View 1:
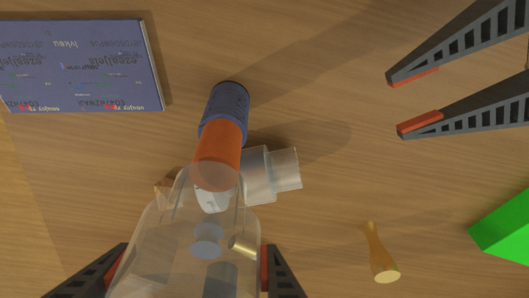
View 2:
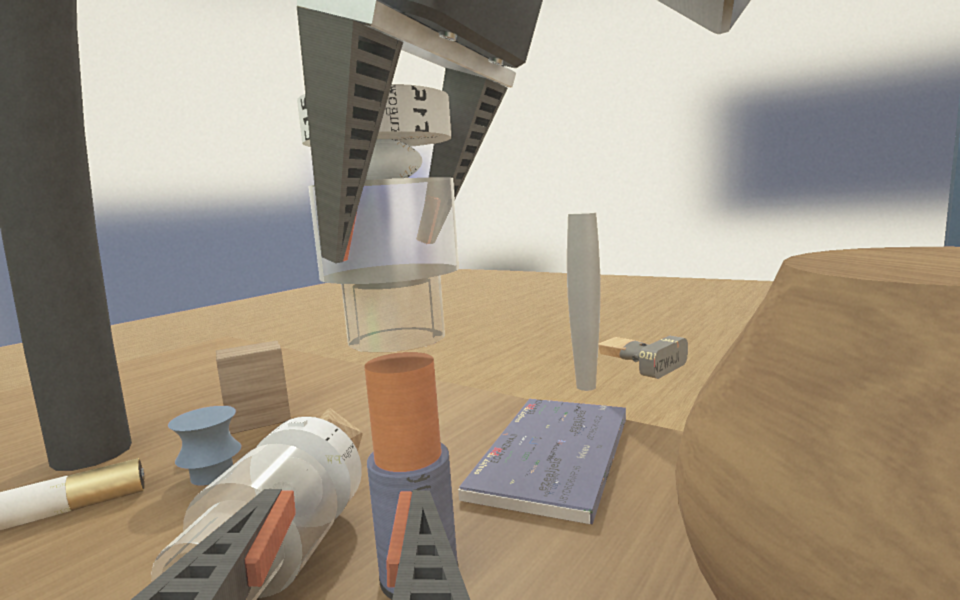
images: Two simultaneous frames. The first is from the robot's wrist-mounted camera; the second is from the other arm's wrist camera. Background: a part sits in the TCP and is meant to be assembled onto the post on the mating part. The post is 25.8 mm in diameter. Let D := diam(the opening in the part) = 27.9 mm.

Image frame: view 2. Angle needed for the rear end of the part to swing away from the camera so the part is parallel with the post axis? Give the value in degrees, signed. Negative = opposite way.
0.0
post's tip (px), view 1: (213, 175)
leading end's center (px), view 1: (211, 187)
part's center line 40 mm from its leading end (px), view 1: (195, 263)
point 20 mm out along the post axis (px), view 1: (207, 204)
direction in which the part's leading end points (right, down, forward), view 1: [-0.01, -0.60, 0.80]
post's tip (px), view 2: (399, 362)
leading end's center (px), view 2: (397, 338)
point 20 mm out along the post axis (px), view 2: (394, 309)
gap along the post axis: 9.0 mm
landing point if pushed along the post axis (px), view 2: (399, 362)
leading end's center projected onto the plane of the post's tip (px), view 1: (213, 175)
